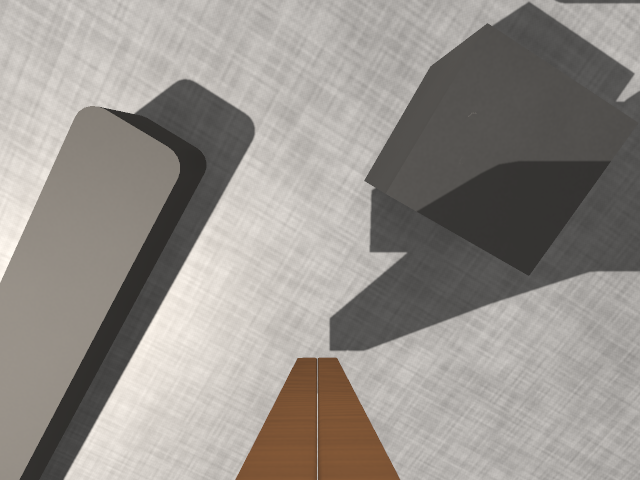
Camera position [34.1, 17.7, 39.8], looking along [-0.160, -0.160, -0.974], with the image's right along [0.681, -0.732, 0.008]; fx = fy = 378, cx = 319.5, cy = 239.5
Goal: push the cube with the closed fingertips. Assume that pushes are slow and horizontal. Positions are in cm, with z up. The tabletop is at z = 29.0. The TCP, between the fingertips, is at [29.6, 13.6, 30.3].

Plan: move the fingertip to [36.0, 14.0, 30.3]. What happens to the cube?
It slides, and turns counterclockwise by about 30° (seen from above).

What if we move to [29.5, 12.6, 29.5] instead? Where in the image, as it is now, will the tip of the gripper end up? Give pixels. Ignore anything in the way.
[337, 379]

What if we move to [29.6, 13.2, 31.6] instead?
[328, 412]
